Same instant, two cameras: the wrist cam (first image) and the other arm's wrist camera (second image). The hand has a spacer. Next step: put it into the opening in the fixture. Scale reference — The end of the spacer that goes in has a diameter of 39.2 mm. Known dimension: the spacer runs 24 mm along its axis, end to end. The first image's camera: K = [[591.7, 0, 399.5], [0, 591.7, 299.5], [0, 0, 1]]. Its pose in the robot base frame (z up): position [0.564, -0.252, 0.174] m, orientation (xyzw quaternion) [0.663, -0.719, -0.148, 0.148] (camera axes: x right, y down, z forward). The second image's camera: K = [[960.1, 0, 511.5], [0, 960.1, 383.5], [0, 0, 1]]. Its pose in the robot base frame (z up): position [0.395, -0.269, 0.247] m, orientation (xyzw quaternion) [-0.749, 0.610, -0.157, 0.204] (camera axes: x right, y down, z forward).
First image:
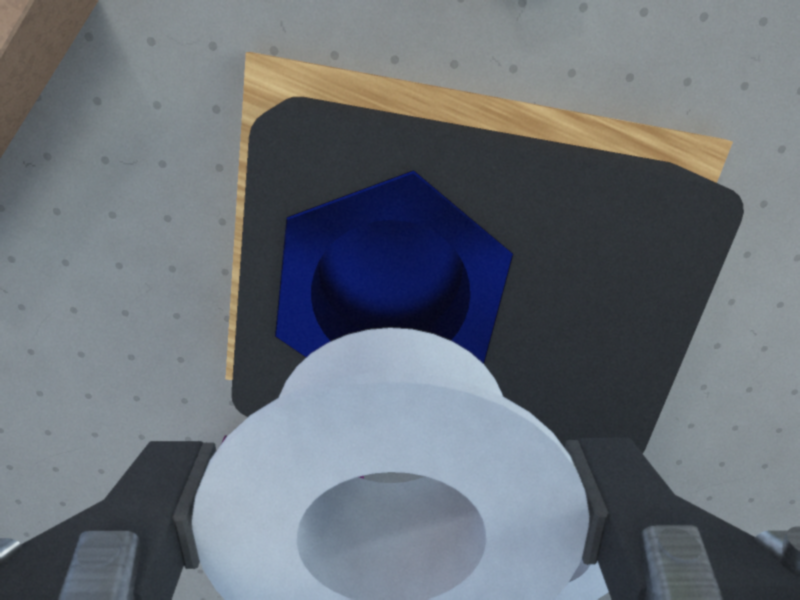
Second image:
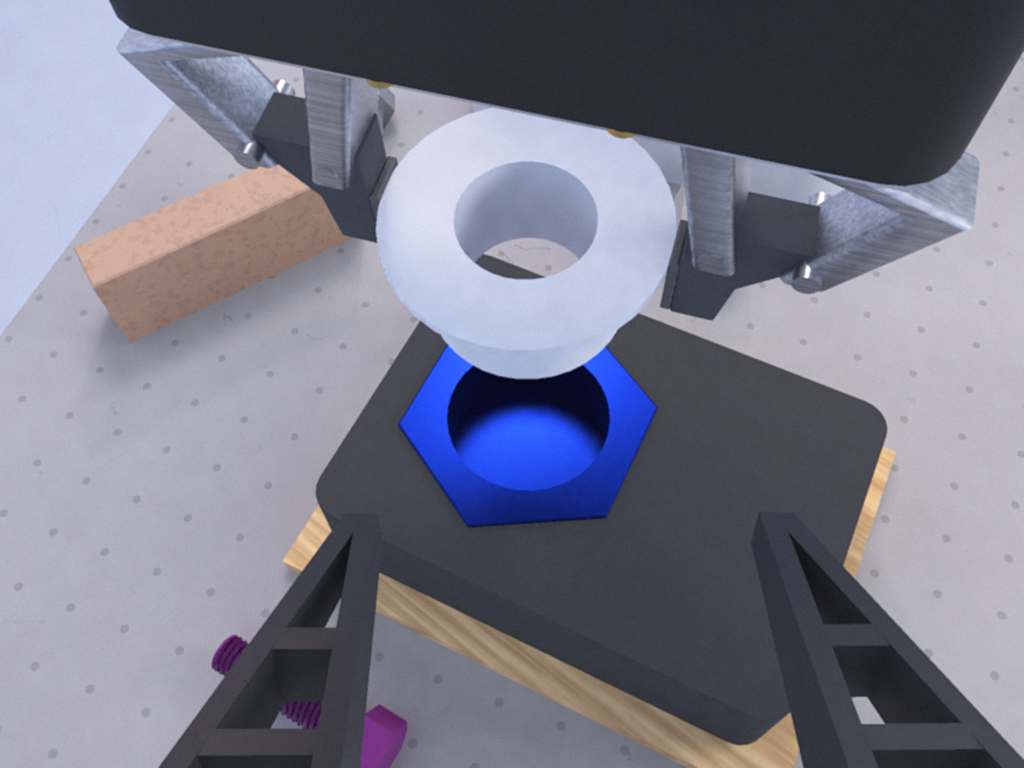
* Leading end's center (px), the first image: (391, 427)
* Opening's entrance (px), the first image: (390, 297)
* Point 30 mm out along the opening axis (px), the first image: (391, 356)
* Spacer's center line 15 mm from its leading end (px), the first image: (391, 493)
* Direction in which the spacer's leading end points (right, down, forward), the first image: [-0.02, -0.46, 0.89]
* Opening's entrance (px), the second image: (528, 415)
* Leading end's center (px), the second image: (527, 290)
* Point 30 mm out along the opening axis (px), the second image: (528, 351)
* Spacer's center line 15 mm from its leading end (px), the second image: (526, 247)
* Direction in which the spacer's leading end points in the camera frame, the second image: [0.03, 0.45, 0.89]
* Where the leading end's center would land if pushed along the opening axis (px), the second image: (527, 417)
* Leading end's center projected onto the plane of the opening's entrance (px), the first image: (390, 299)
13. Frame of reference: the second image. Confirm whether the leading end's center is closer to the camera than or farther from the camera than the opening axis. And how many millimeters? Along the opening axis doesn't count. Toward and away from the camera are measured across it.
1 mm closer
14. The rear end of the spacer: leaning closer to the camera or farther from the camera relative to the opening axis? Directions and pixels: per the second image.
Closer
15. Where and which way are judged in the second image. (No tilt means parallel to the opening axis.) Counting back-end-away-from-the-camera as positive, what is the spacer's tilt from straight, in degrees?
-3 degrees
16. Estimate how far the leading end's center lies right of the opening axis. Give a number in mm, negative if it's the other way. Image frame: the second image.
0
